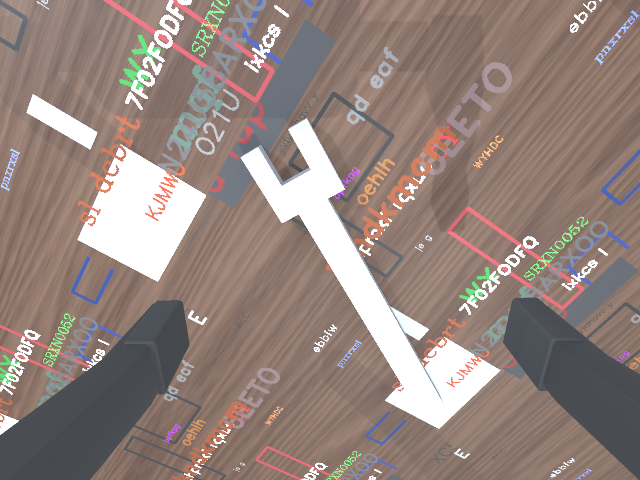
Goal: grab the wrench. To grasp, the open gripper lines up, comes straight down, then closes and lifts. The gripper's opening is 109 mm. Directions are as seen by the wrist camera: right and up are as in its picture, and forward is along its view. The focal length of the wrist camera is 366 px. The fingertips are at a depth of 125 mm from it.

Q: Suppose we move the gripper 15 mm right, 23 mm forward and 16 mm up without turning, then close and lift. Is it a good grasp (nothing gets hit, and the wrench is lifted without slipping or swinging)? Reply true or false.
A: false

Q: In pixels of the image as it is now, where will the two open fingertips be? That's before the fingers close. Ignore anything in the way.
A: (244, 271) and (515, 270)

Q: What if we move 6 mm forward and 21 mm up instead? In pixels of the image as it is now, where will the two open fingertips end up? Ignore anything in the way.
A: (193, 261) and (497, 259)

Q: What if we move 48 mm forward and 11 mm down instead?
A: (224, 322) and (454, 320)

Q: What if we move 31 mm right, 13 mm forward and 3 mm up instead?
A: (283, 306) and (572, 304)

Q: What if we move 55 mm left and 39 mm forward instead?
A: (96, 303) and (339, 301)
